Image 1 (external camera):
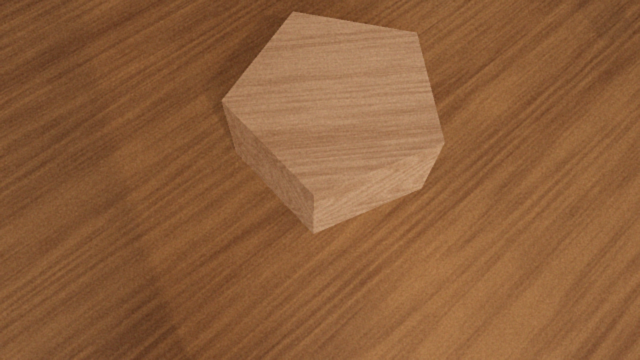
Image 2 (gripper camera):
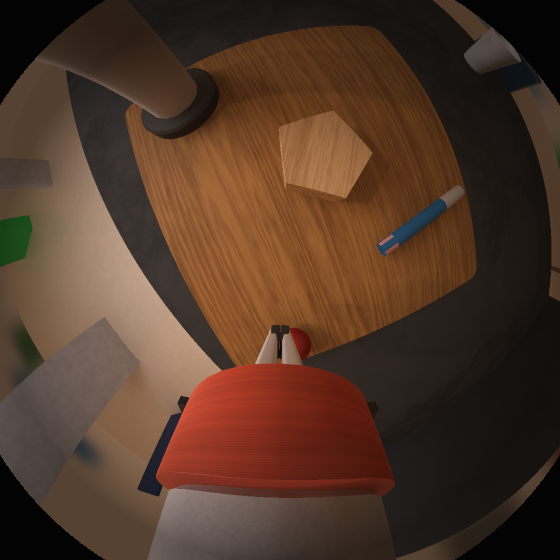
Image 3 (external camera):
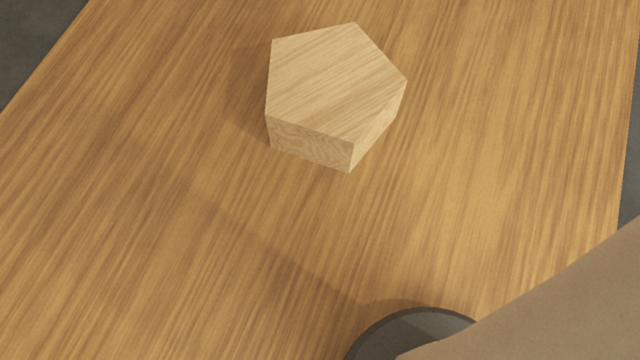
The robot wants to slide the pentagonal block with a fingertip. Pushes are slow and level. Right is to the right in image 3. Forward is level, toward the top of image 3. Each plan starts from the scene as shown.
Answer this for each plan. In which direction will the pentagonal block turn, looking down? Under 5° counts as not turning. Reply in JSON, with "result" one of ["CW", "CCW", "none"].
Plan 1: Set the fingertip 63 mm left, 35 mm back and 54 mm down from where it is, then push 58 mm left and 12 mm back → {"result": "CCW"}
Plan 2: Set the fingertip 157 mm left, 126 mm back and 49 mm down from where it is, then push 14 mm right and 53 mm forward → {"result": "CW"}
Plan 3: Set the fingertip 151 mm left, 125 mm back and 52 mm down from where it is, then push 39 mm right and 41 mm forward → {"result": "CCW"}
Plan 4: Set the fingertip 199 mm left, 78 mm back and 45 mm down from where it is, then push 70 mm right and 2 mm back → {"result": "none"}
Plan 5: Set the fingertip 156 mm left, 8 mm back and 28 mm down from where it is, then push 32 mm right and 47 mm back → {"result": "CW"}
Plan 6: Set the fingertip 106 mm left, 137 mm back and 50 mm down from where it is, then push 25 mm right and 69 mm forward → {"result": "CCW"}
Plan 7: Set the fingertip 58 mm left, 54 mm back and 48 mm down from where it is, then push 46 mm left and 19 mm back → {"result": "none"}
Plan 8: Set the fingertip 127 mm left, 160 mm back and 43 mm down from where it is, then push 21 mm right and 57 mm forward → {"result": "CCW"}
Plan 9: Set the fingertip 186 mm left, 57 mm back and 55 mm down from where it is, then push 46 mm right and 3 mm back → {"result": "CW"}
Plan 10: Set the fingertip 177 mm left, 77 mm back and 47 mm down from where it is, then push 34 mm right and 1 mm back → {"result": "none"}
